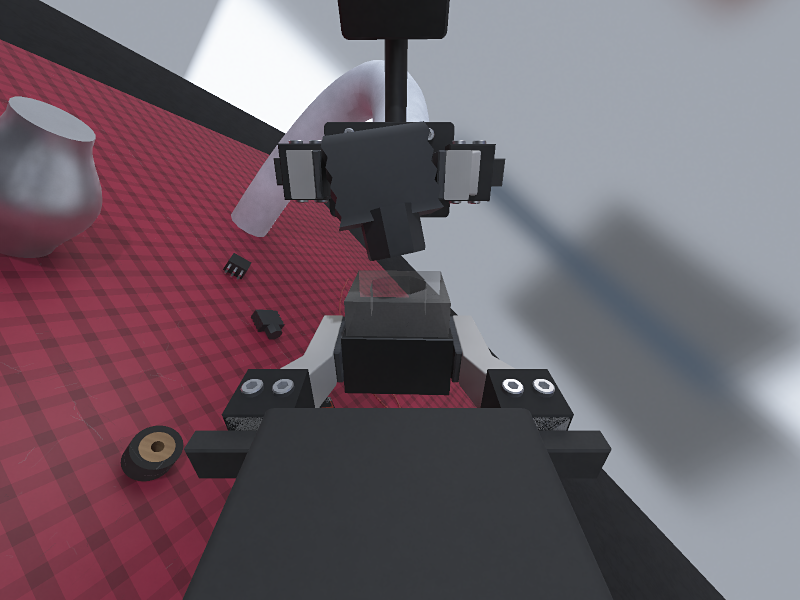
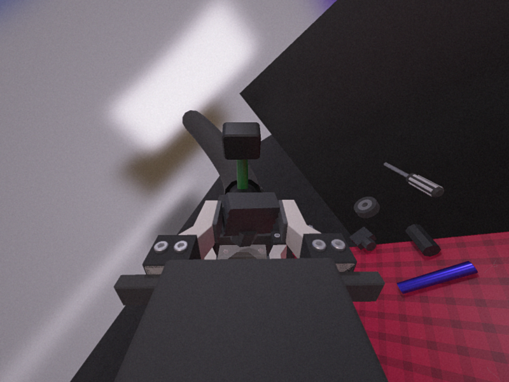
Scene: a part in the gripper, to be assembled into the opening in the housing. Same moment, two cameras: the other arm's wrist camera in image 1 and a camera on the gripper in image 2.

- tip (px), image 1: (396, 255)
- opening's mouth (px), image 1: (398, 284)
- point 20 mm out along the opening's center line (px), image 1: (398, 228)
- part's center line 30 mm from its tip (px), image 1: (376, 155)
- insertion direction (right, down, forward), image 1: [0.00, 0.92, 0.38]
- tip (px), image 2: (242, 236)
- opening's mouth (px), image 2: (242, 263)
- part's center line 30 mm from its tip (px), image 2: (252, 206)
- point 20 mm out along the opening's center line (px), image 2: (241, 241)
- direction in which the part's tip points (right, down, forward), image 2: [-0.22, 0.71, 0.67]
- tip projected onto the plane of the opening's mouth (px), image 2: (242, 250)
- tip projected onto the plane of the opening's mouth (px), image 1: (396, 296)
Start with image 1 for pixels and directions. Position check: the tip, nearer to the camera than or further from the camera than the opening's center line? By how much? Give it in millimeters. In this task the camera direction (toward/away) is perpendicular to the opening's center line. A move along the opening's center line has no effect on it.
nearer, 11.4 mm
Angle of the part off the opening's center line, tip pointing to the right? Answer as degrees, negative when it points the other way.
12
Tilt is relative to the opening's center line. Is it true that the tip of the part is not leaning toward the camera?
No
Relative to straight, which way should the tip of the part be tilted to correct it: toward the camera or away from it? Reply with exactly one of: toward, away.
away
